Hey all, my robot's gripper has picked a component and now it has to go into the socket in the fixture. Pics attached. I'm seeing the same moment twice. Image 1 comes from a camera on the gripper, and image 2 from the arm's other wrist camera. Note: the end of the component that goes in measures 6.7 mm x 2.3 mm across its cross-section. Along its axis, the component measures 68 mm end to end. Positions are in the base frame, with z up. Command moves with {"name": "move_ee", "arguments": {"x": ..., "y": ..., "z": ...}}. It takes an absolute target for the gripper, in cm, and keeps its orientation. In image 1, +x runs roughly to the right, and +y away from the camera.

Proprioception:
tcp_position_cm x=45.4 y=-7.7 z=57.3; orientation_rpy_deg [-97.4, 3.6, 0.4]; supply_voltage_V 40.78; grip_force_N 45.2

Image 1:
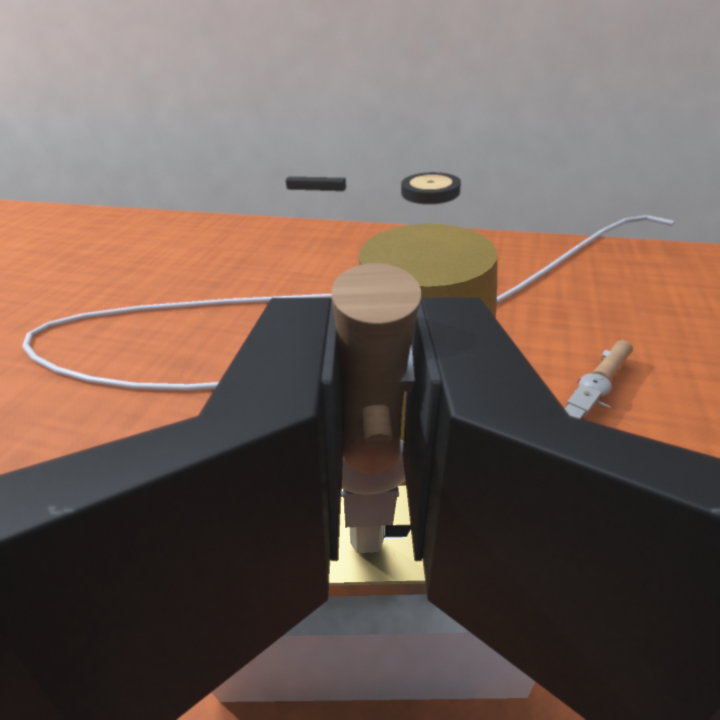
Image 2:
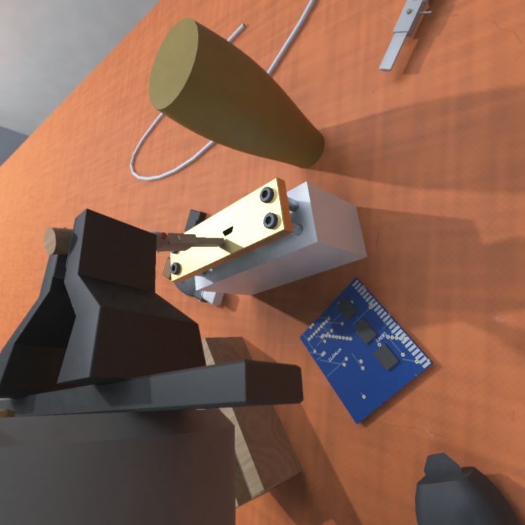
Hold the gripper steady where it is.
{"name": "move_ee", "arguments": {"x": 45.4, "y": -7.7, "z": 57.3}}
